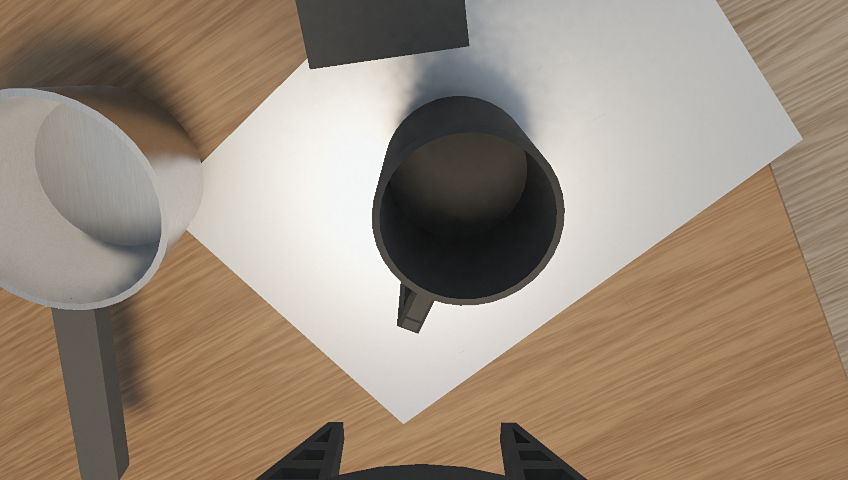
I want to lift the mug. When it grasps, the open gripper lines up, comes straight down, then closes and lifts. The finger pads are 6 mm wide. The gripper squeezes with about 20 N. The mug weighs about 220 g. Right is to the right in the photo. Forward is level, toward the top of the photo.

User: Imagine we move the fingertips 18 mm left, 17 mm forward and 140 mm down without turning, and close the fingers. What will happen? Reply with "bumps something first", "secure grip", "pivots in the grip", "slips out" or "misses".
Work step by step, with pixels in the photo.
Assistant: Open fingertips: (342, 206) and (429, 206)
Their height above the table: 53 mm
Way in: clear.
The fingers overlap it by 29 mm from their tips.
Width at the pads: 4 mm
Once gripped, the pads press on it head-on.
Weight: about 220 g
Center of mass: (456, 198), 39 mm horizontally from the middle of where it's gripped
The pads can hold that.
Answer: secure grip

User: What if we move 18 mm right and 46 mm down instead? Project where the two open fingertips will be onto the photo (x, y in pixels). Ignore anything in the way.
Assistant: (411, 339) and (534, 339)

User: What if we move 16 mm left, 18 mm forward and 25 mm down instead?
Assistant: (299, 327) and (441, 328)

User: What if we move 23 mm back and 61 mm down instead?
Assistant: (367, 370) and (477, 370)
